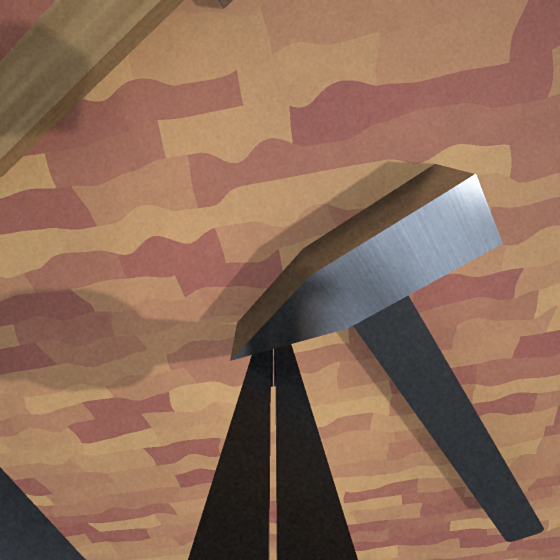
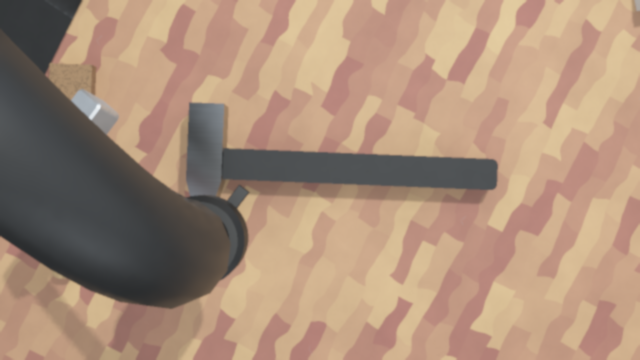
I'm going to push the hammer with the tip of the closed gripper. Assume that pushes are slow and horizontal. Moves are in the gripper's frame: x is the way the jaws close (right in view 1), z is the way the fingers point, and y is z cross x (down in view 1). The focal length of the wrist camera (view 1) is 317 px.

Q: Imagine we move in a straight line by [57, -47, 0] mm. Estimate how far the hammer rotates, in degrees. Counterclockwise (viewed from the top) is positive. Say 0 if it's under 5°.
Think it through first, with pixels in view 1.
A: The push goes from [273, 353] to [404, 267].
In view 1, it goes mostly right.
The center of mass is at [377, 290].
The push's line passes through the center of mass.
Pushing right, through the center of mass, slides it with almost no turn.
Answer: 0
